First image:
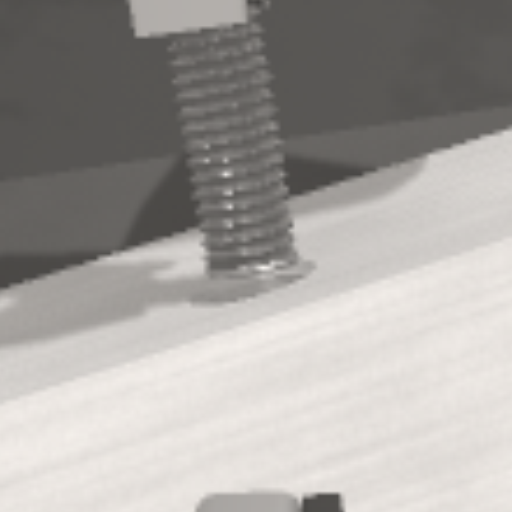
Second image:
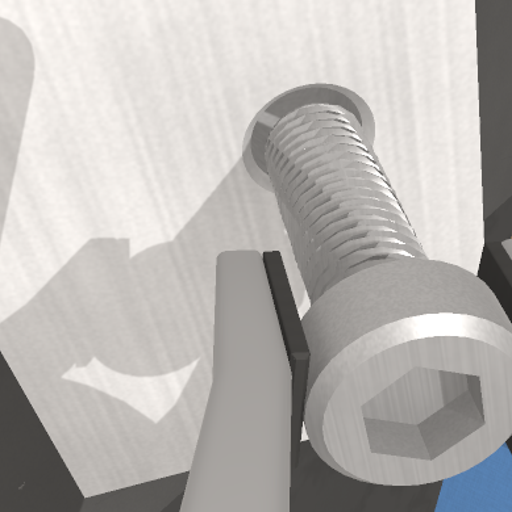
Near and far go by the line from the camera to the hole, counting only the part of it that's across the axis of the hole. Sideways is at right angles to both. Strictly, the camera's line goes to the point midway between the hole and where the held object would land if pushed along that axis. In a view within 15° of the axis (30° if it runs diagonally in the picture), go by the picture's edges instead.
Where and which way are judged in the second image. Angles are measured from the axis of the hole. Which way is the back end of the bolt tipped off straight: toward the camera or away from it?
The back end is tipped toward the camera.
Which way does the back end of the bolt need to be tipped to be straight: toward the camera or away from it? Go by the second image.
The back end needs to be tipped away from the camera.
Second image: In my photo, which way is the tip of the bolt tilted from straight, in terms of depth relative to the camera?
Away from the camera
